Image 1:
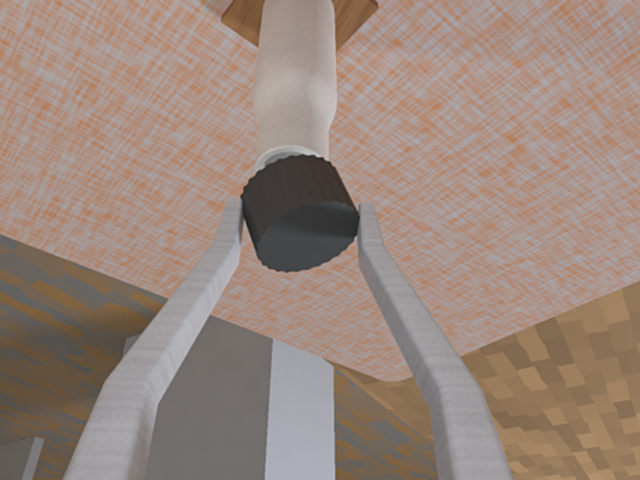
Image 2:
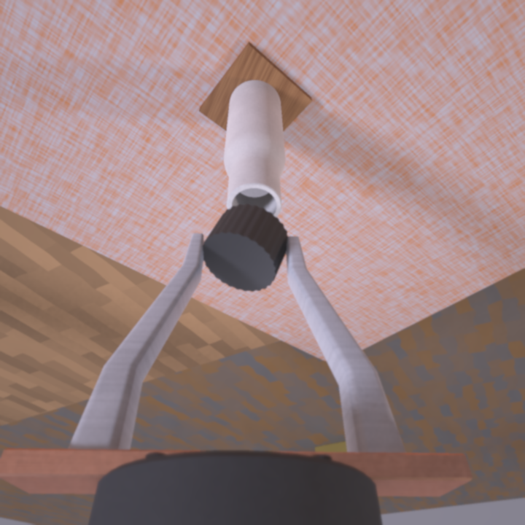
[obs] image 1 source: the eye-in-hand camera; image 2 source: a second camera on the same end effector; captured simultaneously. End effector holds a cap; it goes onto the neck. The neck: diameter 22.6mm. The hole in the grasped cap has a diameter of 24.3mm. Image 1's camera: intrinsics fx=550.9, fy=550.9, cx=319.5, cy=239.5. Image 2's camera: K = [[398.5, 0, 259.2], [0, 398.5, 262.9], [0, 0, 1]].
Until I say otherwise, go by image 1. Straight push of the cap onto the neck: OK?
No. Swing the cap's back end 20° left, pivoting on its leading end. Shift the cap 4.6 mm away from the camera. Then guide it straight on.
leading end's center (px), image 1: (290,192)
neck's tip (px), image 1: (291,174)
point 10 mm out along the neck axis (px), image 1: (290,198)
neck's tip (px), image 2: (254,206)
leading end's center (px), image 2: (253,234)
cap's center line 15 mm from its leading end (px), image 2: (240,259)
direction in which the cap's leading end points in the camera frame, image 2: [0.33, -0.67, 0.67]
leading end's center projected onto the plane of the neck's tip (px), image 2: (253,215)
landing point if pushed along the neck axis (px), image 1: (291,163)
